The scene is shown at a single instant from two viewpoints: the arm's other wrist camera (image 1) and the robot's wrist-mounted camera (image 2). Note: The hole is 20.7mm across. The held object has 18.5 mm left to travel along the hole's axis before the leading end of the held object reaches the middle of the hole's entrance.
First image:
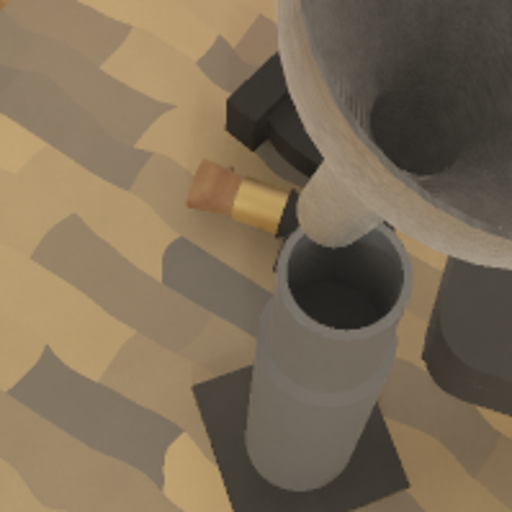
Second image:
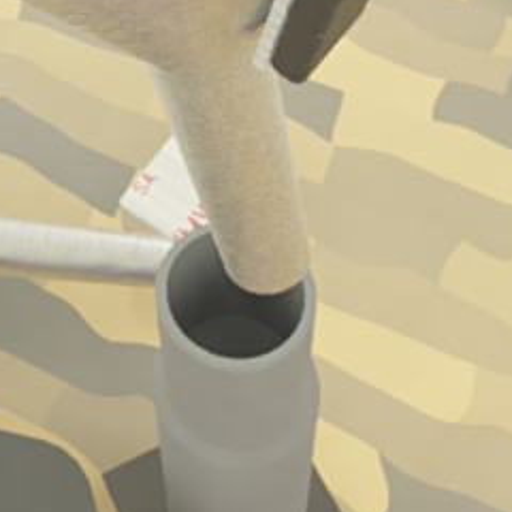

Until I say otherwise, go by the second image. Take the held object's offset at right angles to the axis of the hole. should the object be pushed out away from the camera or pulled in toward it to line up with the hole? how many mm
pushed out away from the camera, 3 mm

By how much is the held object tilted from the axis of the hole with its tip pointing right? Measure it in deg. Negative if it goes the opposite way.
11

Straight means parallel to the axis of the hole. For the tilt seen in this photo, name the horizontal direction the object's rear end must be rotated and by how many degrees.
Right, 11°

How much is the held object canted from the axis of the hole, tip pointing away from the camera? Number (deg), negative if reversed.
-7

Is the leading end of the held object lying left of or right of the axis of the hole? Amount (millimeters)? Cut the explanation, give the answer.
right, 4 mm

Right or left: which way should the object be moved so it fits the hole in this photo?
left
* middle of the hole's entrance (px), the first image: [345, 273]
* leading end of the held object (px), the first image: [332, 211]
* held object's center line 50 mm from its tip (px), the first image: [431, 114]
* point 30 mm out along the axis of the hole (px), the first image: [365, 203]
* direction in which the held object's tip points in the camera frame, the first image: [-0.30, 0.30, 0.91]
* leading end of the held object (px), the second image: [267, 255]
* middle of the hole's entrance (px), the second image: [234, 291]
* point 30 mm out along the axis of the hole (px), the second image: [234, 193]
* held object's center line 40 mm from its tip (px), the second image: [209, 59]
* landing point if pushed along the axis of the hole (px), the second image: [265, 312]
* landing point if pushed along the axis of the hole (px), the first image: [323, 253]
